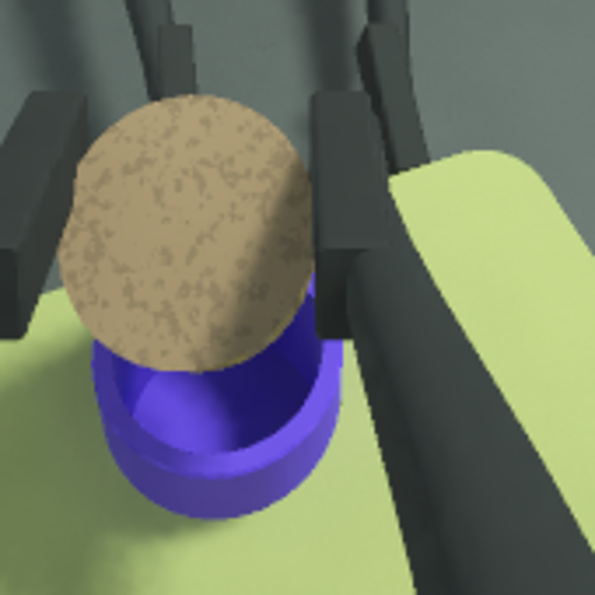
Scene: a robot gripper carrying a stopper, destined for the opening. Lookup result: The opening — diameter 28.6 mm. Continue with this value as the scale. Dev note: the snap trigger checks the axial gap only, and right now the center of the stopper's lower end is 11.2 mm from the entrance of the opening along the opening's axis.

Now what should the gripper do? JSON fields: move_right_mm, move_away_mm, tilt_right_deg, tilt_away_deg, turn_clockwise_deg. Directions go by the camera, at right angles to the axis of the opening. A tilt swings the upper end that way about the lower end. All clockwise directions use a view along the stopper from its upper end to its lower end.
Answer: {"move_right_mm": -0.7, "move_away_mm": -4.7, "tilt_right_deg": 7, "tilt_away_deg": 22, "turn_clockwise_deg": 0}
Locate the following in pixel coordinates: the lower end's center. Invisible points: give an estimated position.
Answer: (216, 262)
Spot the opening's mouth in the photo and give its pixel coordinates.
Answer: (217, 341)
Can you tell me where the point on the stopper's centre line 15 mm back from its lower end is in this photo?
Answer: (200, 242)
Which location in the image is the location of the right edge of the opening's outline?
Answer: (322, 327)
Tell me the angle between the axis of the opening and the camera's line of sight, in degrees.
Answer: 28
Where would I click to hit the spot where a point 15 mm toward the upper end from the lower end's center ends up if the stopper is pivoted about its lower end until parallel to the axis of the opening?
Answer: (211, 194)
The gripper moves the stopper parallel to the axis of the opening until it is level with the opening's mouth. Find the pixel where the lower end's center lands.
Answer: (220, 307)
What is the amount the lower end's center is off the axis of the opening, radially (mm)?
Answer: 4.8
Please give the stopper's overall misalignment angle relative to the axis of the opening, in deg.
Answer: 23
